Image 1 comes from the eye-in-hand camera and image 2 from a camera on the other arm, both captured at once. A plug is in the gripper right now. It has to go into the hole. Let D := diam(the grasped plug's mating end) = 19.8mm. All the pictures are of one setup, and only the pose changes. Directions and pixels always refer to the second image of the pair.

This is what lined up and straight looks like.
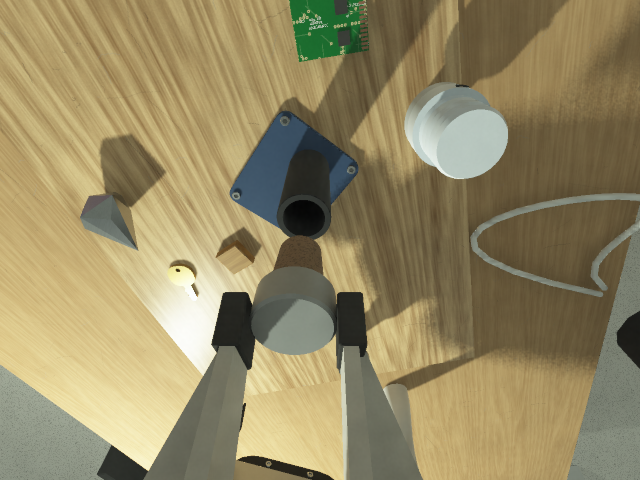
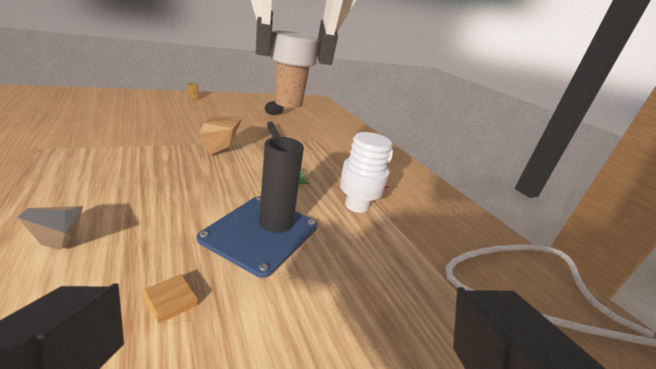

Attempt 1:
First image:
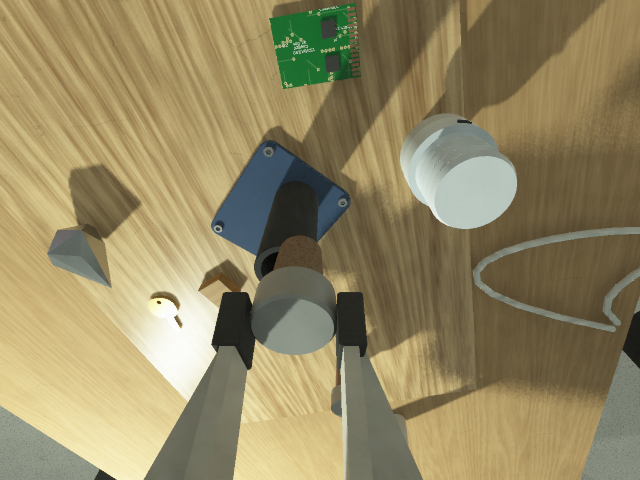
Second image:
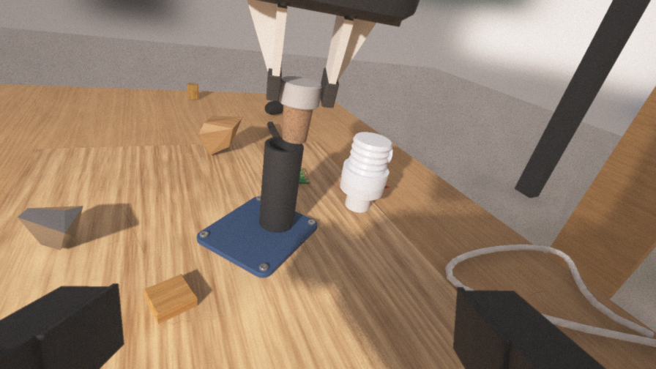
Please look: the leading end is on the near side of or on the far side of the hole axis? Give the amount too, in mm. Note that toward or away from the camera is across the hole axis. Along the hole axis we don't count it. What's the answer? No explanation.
Far side, 11 mm
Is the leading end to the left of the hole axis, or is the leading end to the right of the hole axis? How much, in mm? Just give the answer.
Right, 6 mm

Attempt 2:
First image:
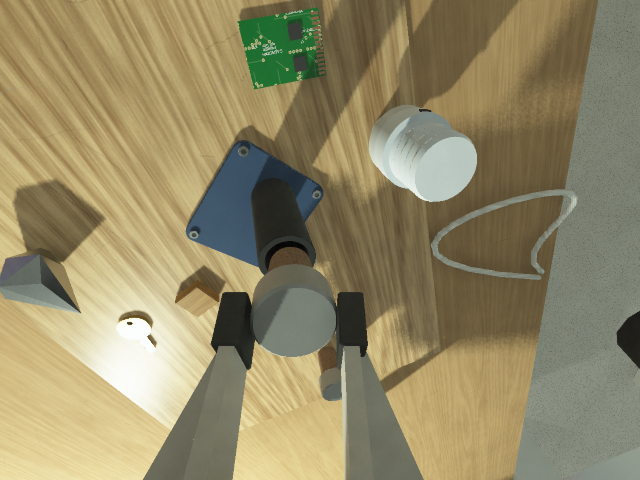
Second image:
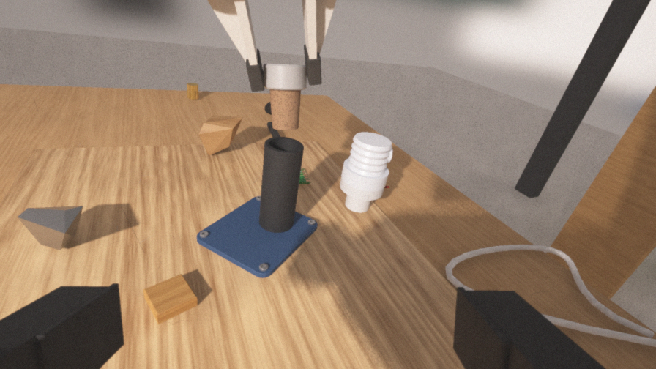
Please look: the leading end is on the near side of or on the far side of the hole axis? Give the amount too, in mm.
Far side, 5 mm
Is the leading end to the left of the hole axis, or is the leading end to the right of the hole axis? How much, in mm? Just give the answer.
0 mm

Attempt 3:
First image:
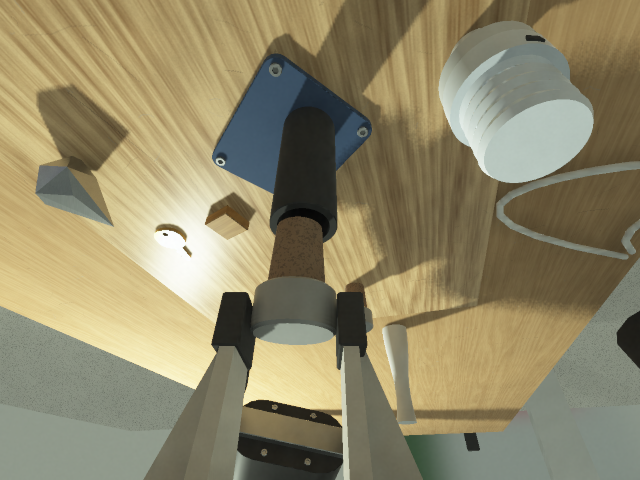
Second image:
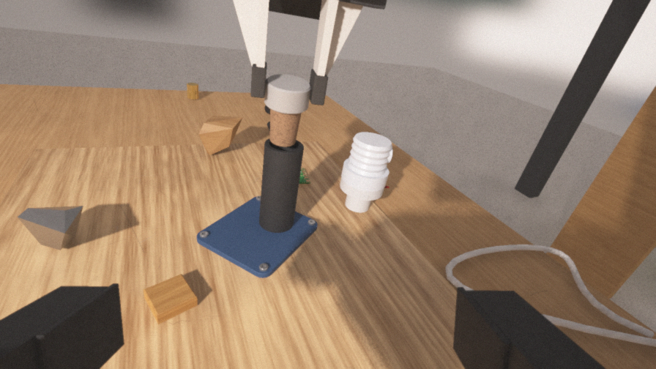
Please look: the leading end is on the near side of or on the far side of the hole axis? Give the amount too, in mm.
Far side, 1 mm
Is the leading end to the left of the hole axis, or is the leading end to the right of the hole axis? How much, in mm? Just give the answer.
Left, 1 mm

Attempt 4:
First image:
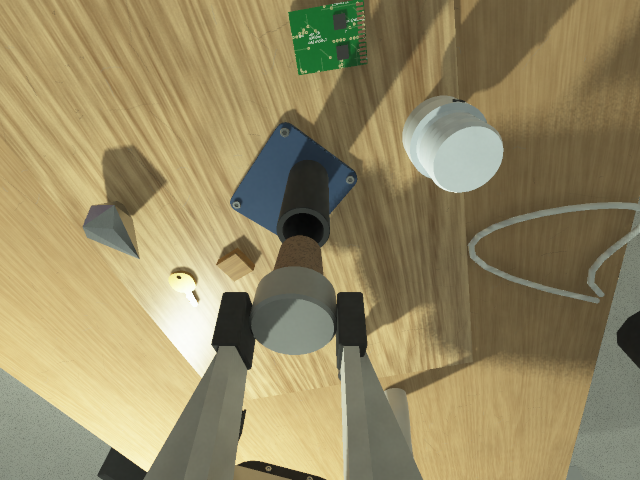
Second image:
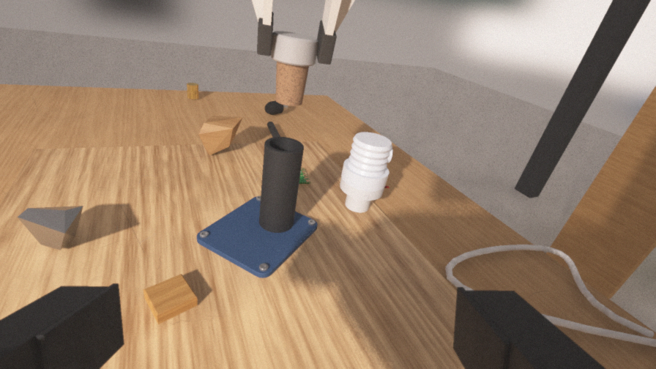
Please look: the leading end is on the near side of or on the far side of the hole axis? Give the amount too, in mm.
Far side, 7 mm

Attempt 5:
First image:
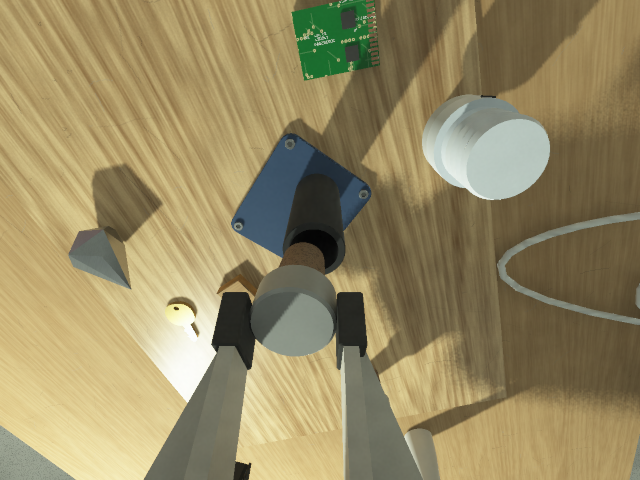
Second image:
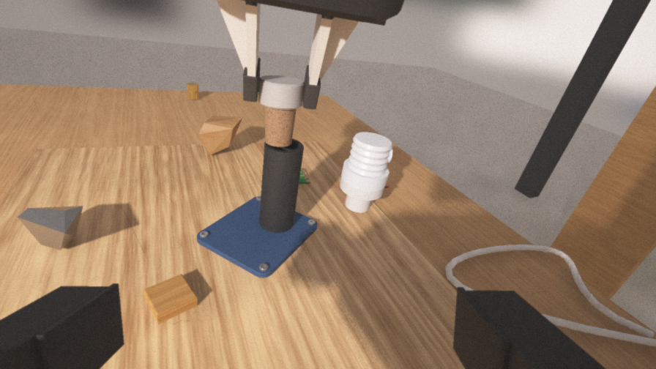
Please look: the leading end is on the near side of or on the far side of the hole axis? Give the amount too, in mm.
Near side, 3 mm
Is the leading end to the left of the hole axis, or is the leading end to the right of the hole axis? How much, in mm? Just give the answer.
Left, 4 mm
